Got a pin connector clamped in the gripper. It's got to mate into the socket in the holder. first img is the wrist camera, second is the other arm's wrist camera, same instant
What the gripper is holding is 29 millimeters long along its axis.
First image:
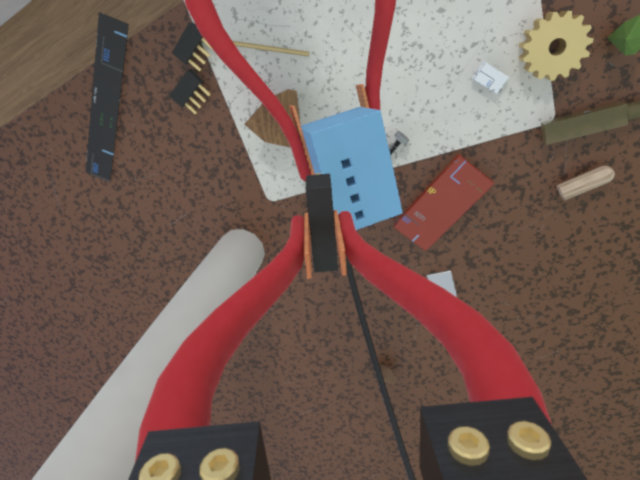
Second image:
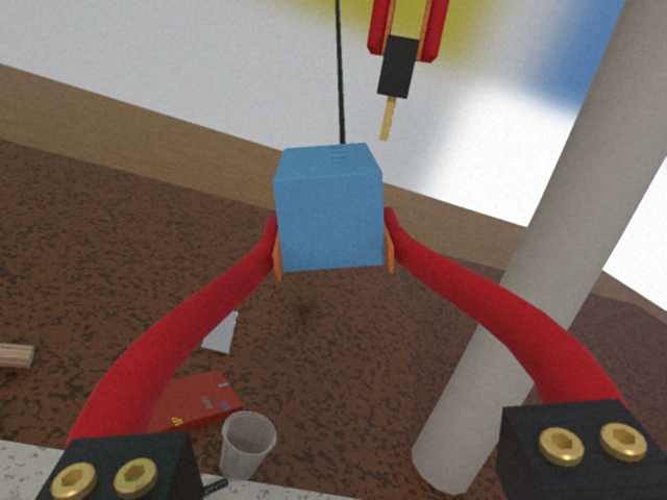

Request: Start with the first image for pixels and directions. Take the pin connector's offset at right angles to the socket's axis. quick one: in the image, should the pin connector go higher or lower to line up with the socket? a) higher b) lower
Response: a
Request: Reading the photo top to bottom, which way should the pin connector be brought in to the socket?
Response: Toward the top
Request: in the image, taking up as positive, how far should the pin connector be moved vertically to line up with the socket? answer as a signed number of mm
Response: +3.6 mm
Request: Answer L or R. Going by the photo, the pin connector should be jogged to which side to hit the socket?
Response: R
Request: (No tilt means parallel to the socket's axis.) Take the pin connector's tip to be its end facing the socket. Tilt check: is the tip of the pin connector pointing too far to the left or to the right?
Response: right
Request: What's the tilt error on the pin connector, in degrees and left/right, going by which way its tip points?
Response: 13° right
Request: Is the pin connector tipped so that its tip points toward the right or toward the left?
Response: Its tip points toward the right.
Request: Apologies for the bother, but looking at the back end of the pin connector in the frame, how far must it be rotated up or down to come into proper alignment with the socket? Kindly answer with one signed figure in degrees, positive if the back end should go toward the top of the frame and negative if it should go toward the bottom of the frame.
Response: +5°
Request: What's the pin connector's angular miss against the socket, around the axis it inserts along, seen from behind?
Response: 10 degrees clockwise
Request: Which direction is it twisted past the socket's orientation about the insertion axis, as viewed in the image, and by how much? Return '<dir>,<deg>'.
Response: clockwise,10
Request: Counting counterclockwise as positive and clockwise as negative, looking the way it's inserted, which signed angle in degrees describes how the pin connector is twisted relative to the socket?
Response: -10°
